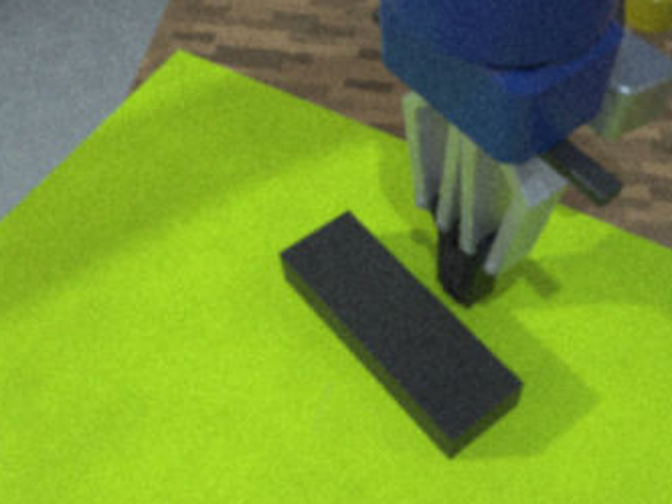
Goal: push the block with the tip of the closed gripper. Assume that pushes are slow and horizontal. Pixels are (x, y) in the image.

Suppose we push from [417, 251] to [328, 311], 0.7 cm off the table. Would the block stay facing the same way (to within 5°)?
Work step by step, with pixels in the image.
In the image, it goes mostly left.
The center of mass is at [395, 327]. Projected to the push's height, it's at [396, 332].
The push's line passes above the center of mass.
Pushing left, above the center of mass, turns it counterclockwise.
Answer: No.
